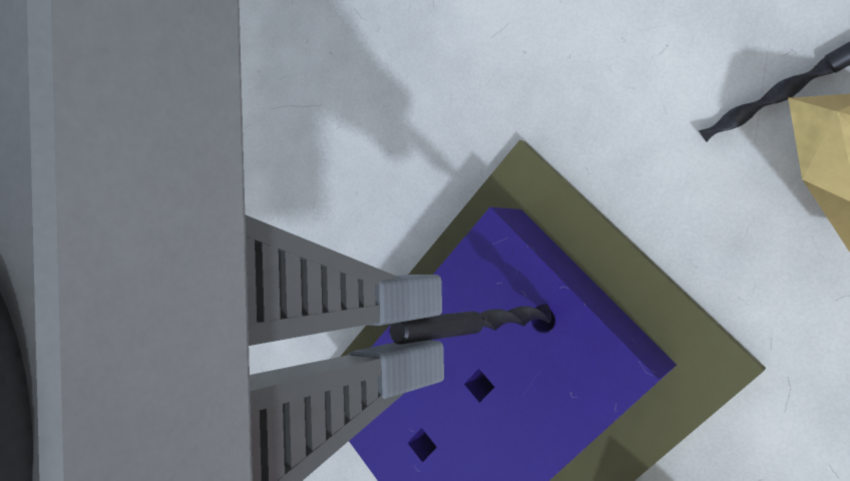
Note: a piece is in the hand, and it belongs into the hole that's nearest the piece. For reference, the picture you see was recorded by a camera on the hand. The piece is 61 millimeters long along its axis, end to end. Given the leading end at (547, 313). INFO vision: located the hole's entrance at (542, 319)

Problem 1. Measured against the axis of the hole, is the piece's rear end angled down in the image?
No

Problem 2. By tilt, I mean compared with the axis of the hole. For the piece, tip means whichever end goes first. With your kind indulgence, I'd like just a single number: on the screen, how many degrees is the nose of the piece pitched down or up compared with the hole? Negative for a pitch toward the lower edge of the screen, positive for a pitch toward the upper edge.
-4°

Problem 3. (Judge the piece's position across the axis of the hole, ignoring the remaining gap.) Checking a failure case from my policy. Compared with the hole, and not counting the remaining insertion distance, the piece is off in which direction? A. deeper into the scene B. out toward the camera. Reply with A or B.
B

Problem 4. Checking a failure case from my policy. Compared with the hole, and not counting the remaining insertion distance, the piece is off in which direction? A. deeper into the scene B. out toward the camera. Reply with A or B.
B

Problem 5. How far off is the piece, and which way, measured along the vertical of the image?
1.3 mm toward the top

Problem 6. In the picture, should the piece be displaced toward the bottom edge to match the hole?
Yes

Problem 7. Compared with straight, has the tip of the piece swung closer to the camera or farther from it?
closer

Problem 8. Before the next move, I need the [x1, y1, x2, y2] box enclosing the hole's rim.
[530, 307, 554, 332]

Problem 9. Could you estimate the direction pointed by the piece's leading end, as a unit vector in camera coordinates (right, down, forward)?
[0.64, 0.02, 0.77]

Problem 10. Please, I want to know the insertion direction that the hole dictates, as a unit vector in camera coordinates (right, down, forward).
[0.52, -0.01, 0.85]

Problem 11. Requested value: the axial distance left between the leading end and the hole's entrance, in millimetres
1.4 mm

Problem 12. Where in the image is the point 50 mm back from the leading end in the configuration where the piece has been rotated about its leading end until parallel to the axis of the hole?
(461, 336)
